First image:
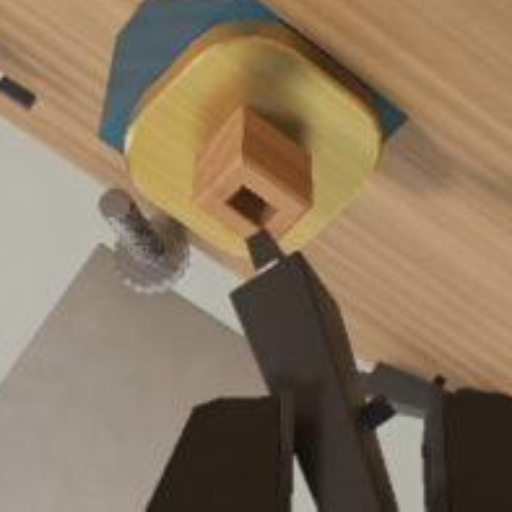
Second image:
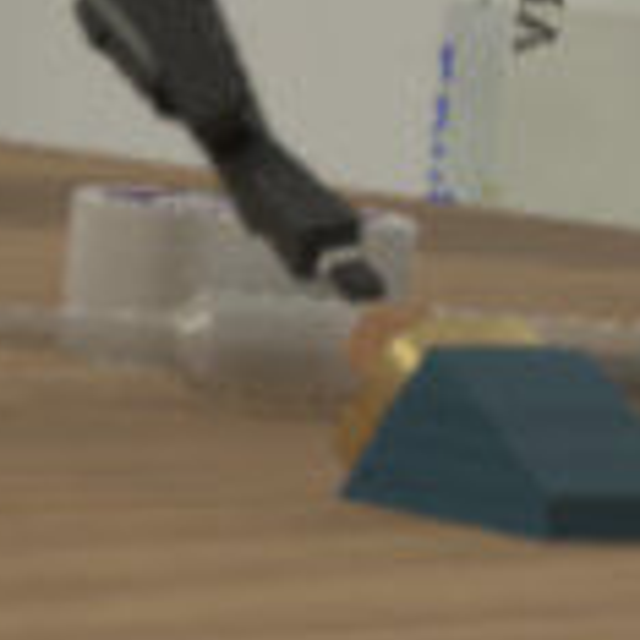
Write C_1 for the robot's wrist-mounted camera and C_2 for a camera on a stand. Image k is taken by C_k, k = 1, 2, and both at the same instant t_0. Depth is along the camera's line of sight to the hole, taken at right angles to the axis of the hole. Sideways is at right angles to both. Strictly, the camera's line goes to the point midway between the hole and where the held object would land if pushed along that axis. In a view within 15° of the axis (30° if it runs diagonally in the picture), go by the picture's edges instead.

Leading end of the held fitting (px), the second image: (369, 295)
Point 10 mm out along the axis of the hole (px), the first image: (251, 277)
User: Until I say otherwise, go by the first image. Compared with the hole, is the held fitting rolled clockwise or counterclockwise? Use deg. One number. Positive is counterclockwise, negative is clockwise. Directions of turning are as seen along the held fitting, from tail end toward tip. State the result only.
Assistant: -19
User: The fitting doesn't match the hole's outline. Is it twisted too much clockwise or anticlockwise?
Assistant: clockwise
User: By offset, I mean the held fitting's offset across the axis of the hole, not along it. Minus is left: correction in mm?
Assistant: -1 mm
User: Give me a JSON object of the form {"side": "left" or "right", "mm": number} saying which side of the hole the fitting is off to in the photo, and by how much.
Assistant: {"side": "right", "mm": 1}
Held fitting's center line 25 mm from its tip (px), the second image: (246, 157)
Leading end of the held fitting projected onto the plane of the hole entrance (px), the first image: (265, 217)
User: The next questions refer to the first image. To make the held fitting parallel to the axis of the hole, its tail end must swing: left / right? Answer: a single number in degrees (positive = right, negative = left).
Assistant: -10
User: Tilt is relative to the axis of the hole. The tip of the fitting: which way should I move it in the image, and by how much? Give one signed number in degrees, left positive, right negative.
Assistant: -10°
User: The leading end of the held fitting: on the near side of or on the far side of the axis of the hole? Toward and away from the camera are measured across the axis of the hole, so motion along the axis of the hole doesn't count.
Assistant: Far side
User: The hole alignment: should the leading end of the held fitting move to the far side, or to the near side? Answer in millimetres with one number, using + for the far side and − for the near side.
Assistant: -1
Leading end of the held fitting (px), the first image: (265, 247)
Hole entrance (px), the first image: (252, 207)
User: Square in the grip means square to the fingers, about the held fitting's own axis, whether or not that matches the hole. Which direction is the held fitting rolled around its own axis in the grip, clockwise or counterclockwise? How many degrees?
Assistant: 32° counterclockwise
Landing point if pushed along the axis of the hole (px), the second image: (394, 326)
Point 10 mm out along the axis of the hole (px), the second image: (327, 257)
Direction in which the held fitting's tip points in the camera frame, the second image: [0.37, 0.51, -0.77]
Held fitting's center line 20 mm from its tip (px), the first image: (318, 397)
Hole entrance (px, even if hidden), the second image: (383, 326)
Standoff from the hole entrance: 4 mm
